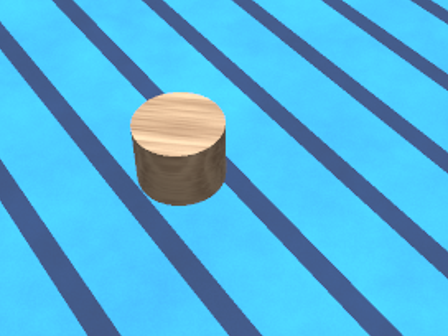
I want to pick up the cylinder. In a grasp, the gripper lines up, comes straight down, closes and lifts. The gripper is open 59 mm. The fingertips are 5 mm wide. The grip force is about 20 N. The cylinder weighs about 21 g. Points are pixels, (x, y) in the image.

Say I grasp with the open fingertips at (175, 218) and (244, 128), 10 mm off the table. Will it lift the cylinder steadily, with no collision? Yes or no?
No
